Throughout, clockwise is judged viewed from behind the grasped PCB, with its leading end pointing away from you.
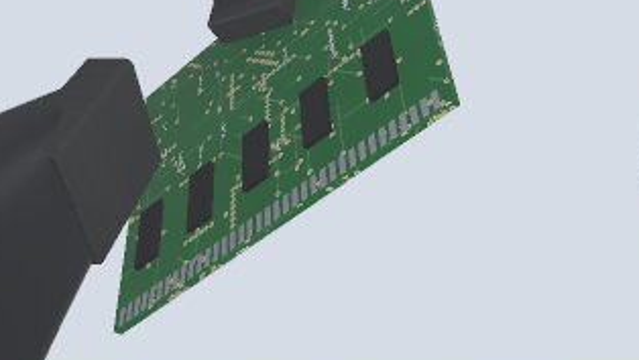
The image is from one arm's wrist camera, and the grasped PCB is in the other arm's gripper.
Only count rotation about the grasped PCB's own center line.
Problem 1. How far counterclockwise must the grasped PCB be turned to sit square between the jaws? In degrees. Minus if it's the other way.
16
